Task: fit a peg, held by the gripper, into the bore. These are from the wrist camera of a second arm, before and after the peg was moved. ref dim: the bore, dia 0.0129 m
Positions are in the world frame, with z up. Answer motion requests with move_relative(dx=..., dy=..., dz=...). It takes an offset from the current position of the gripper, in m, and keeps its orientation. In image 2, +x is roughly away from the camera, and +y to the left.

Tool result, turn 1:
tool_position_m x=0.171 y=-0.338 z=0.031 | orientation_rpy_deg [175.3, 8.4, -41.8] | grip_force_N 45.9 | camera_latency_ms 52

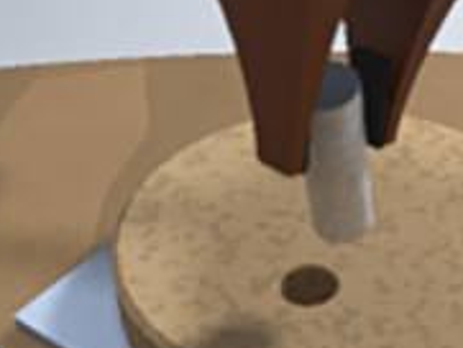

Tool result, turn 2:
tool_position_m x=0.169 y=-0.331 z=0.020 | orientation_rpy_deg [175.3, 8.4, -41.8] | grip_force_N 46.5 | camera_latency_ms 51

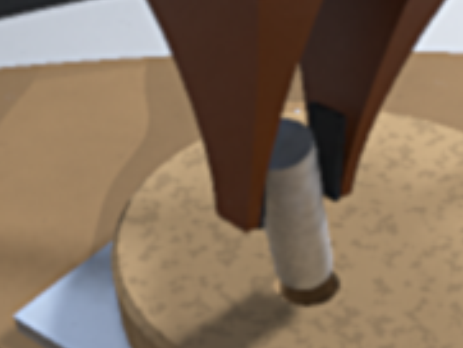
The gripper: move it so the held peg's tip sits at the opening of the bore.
move_relative(dx=0.001, dy=-0.001, dz=-0.007)

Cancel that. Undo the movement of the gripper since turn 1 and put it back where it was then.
move_relative(dx=0.002, dy=-0.007, dz=0.011)

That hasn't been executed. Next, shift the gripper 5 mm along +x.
move_relative(dx=0.005, dy=0.000, dz=0.000)
